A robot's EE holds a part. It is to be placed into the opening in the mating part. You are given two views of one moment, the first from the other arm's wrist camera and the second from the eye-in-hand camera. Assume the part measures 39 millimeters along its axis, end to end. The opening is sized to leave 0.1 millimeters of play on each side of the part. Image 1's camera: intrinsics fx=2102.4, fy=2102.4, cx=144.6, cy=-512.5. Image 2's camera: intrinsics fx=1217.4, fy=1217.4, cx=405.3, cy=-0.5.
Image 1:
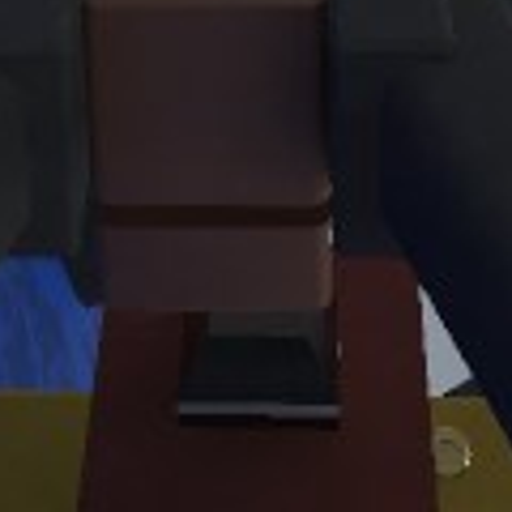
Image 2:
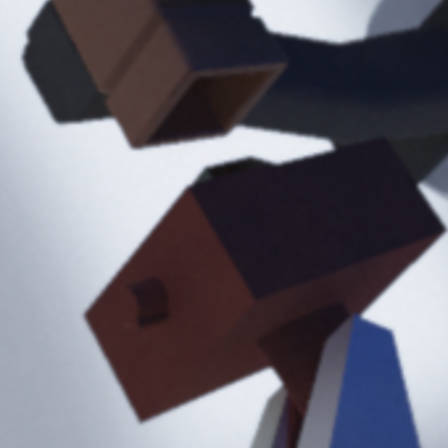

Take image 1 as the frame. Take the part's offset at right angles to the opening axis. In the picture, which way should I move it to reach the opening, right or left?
left
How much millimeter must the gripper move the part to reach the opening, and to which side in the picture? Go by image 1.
2.8 mm to the left
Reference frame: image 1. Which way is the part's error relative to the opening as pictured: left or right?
Right
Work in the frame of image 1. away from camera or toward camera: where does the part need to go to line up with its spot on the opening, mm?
toward camera, 2.6 mm
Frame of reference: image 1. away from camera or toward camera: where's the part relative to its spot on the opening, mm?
away from camera, 2.6 mm
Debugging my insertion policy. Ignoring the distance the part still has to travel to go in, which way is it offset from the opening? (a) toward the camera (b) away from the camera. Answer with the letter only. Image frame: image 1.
b
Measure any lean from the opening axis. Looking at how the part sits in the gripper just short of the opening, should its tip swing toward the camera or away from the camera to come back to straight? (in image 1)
Its tip should swing 3° toward the camera.
